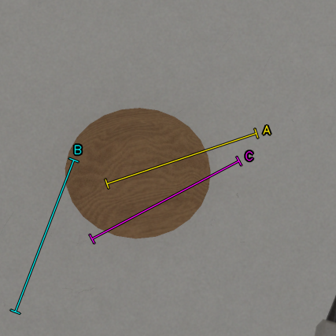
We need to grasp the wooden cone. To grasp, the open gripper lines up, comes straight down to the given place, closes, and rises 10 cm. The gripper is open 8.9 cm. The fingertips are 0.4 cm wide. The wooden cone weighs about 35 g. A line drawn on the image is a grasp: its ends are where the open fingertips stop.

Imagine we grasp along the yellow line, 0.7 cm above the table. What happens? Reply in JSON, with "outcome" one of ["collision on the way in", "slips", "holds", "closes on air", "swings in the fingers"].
{"outcome": "collision on the way in"}
